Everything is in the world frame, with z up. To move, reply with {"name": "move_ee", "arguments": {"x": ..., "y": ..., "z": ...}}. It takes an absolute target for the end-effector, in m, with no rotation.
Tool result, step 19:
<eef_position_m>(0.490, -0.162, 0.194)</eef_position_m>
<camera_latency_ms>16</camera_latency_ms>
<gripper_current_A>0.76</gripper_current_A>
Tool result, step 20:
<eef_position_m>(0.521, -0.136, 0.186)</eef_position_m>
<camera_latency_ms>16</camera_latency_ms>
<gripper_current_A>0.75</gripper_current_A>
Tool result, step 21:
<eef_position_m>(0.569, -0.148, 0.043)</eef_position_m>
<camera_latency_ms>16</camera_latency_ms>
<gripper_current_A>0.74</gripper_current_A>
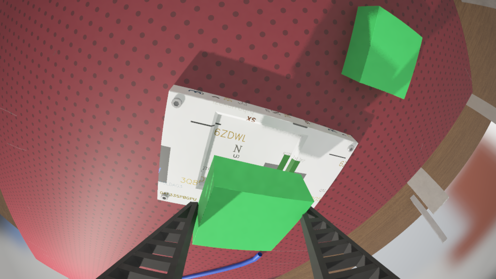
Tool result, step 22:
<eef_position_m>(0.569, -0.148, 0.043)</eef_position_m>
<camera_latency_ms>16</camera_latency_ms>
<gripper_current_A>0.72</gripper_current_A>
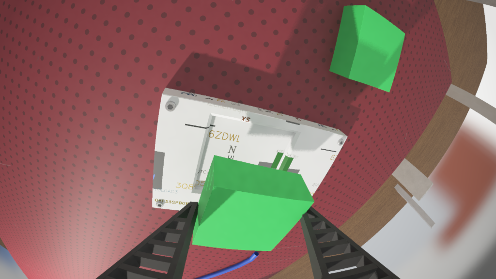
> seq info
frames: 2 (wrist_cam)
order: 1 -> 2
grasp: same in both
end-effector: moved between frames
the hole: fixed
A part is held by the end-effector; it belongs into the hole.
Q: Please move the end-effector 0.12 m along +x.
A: {"name": "move_ee", "arguments": {"x": 0.689, "y": -0.148, "z": 0.043}}
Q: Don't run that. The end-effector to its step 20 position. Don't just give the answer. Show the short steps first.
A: Now at (0.569, -0.148, 0.043)
Move by (-0.048, 0.012, 0.143)
x: 0.569 - 0.048 = 0.521
y: -0.148 + 0.012 = -0.136
z: 0.043 + 0.143 = 0.186
So: {"name": "move_ee", "arguments": {"x": 0.521, "y": -0.136, "z": 0.186}}
